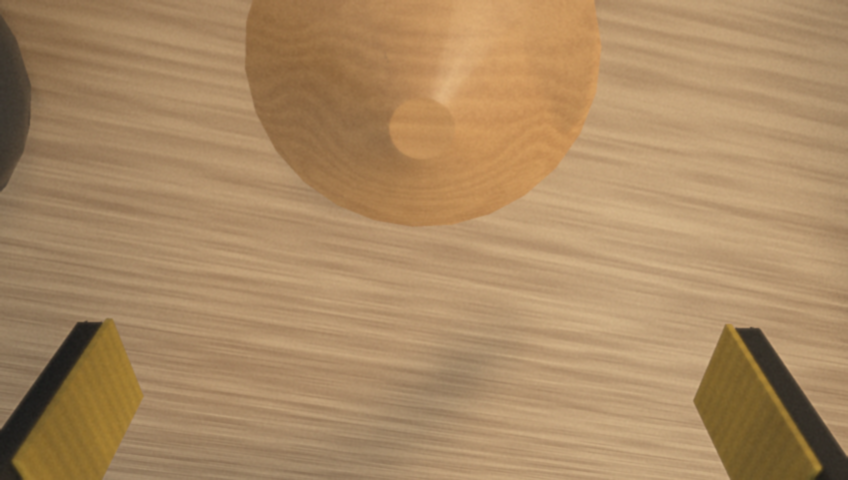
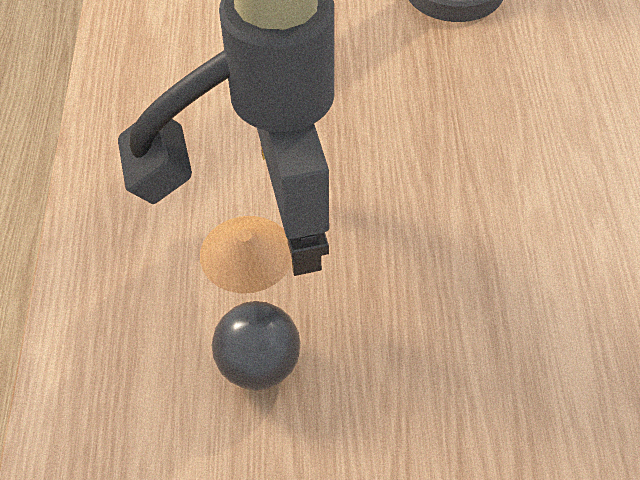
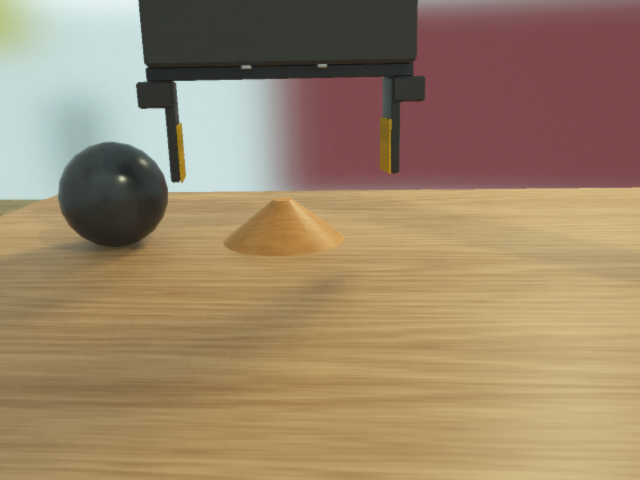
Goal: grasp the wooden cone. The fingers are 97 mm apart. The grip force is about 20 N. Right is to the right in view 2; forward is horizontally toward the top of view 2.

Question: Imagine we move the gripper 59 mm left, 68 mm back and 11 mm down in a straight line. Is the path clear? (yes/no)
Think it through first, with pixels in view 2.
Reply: Path of the gripper's tip: [290, 210] to [199, 303]
Height above the table: 41 mm to 30 mm
After 25 mm, a finger hits the ball at [268, 303].
Answer: no
